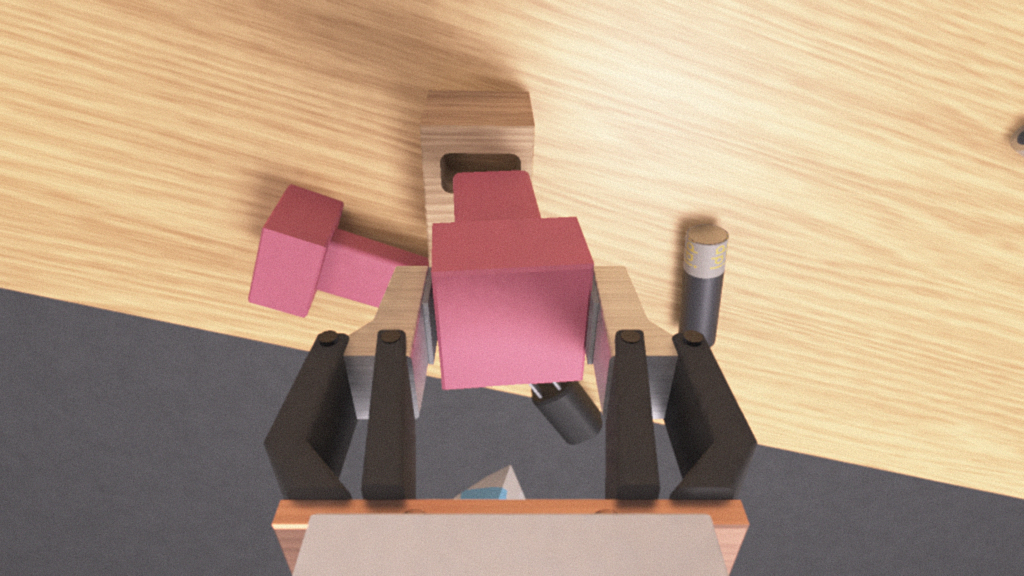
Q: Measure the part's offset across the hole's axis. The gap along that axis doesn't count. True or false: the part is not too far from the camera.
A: False

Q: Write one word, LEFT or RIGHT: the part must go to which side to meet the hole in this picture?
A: LEFT

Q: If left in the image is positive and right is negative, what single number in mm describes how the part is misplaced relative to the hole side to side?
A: -4.6 mm

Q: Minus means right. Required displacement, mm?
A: 4.6 mm

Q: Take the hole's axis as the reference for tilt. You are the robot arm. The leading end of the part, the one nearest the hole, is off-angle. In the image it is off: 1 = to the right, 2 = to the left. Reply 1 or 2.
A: 2

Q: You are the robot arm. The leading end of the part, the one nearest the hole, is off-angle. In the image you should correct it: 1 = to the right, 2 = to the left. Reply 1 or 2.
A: 1

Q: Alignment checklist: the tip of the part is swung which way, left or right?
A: left
